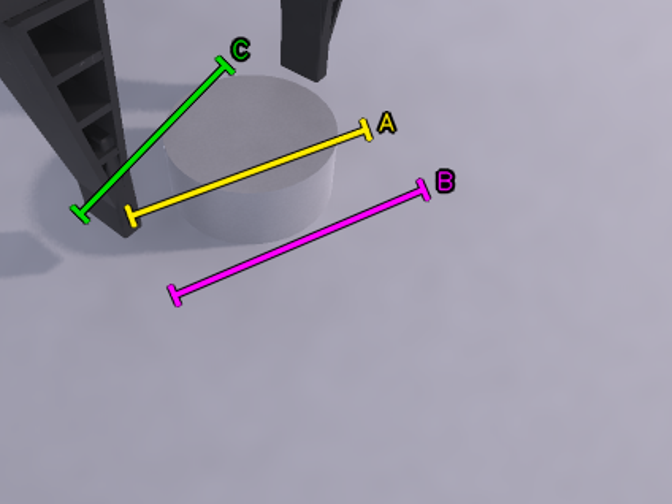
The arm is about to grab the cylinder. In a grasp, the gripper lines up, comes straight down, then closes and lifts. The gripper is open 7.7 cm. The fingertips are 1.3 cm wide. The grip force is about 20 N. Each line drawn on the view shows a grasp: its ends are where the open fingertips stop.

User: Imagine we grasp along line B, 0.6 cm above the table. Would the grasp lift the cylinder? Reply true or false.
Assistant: false
